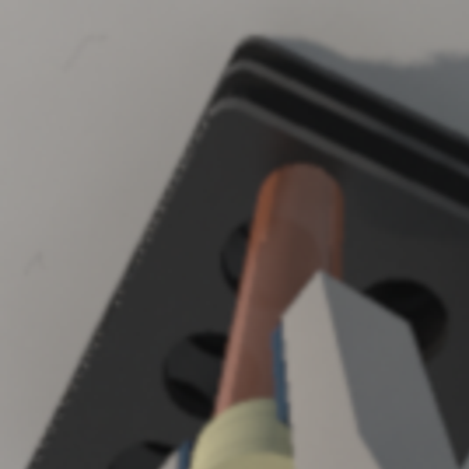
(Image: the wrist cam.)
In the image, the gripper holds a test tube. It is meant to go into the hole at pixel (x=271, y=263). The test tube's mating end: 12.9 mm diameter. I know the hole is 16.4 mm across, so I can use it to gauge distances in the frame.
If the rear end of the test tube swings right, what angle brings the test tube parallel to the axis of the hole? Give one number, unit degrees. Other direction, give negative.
-1
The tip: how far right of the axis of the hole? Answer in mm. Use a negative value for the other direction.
3.1
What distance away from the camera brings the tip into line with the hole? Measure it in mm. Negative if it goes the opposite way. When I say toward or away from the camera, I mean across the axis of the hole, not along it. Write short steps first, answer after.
Tip at [301, 202], hole at [271, 263]
Gap along the axis ≈ 6.4 mm
Pushed straight in, it lands at [303, 187]
Its miss has a component of 80.6 px closer to the camera
Scale that way ≈ 5.85 px/mm
Offset = 80.6 / 5.85 = 13.8 mm
So: 13.8
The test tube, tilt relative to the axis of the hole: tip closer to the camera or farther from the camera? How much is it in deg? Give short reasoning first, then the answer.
Tip at [301, 202]
50 mm back along its center line: [284, 351]
If it were straight, that would be at [277, 364]
The difference has a component of 13.3 px closer to the camera
At about 7.68 px/mm, that's 13.3 / 7.68 = 1.7 mm
Its rear end leans asin(1.7 / 50) = 2° that way, so its tip points farther from the camera
So: 2° farther
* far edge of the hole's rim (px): [263, 309]
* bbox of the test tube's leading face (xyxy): [263, 166, 338, 237]
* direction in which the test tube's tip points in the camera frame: [0.07, -0.21, 0.98]
